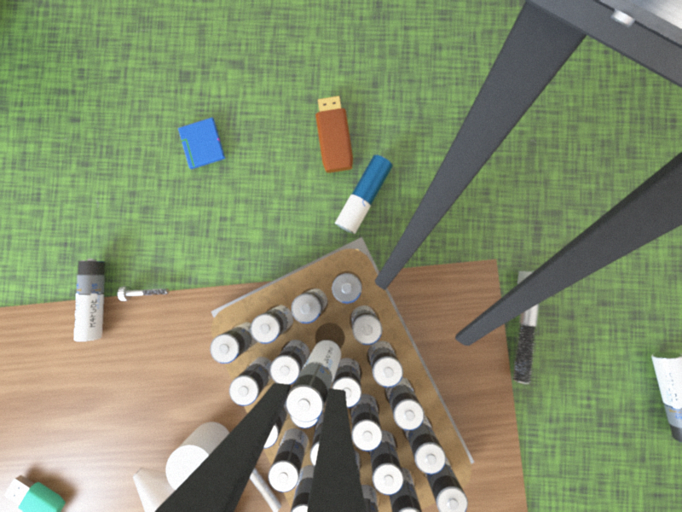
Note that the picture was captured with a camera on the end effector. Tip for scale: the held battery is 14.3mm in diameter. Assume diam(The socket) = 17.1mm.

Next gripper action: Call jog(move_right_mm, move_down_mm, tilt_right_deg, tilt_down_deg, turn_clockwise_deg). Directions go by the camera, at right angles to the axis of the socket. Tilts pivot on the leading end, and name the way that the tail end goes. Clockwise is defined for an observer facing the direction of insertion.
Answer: jog(0.1, -4.3, 6, -8, 0)
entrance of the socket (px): (329, 337)
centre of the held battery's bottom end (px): (327, 353)
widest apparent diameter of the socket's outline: 30 px
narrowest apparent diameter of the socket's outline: 30 px
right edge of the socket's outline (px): (344, 338)
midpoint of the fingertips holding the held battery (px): (309, 390)
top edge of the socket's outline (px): (329, 322)
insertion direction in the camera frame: [0.03, 0.05, 1.00]
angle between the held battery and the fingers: 9 degrees
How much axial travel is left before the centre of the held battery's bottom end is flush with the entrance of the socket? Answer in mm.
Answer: Hard to tell from nearly end-on: probably 16 to 37 mm. A look from the side would help.
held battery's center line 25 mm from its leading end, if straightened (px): (323, 367)
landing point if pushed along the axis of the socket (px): (329, 345)
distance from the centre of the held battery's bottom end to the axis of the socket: 4.3 mm
